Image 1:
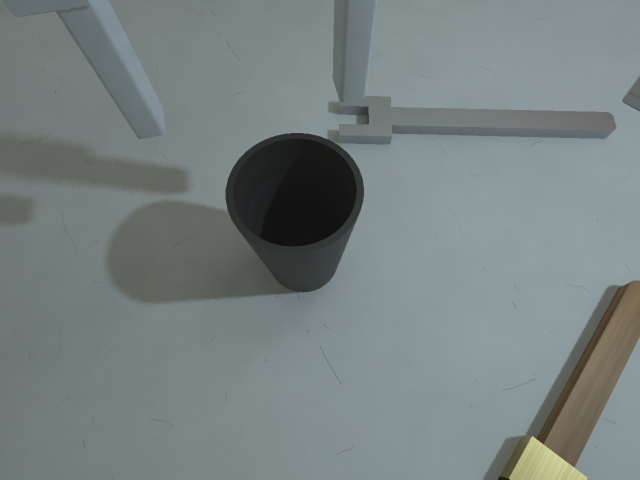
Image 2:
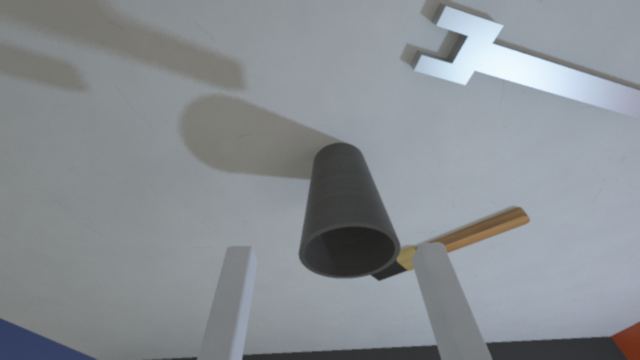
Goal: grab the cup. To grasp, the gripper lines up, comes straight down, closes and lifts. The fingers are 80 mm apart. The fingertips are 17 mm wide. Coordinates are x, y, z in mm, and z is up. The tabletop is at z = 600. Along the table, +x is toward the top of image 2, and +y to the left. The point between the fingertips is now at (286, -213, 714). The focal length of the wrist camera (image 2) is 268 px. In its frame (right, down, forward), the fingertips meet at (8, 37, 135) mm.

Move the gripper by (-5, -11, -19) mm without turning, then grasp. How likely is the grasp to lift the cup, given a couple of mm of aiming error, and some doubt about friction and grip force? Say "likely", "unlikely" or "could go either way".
unlikely

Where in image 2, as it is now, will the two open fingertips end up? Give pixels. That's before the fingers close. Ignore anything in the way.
(281, 228) and (421, 226)

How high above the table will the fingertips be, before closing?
95 mm

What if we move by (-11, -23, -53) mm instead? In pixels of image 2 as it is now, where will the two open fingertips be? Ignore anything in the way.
(304, 193) and (421, 192)

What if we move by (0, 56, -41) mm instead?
(174, 196) and (305, 194)

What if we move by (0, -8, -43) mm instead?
(279, 192) and (407, 190)

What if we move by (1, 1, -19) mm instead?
(258, 222) and (402, 220)
